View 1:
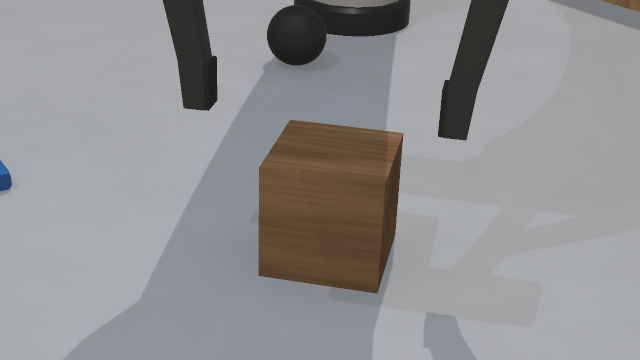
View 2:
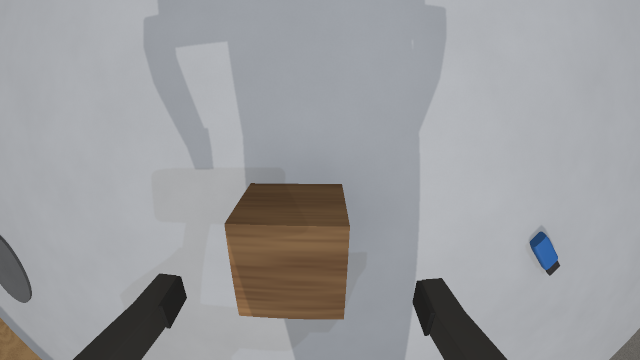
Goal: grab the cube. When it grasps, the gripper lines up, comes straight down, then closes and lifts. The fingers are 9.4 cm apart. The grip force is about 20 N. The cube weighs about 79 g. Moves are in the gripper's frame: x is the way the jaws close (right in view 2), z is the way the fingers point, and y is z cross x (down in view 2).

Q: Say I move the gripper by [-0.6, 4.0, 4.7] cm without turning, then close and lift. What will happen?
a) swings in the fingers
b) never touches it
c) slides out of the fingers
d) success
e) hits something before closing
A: b

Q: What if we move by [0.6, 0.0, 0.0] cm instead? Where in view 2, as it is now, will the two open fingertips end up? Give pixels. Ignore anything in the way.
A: [196, 288] and [427, 290]

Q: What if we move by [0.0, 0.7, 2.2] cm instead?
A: [203, 271] and [400, 274]

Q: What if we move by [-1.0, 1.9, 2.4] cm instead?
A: [190, 286] and [375, 292]

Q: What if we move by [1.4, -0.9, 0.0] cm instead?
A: [212, 271] and [451, 270]

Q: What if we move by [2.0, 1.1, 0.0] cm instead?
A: [234, 310] and [454, 306]

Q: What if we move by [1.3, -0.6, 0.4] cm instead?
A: [212, 271] and [442, 270]
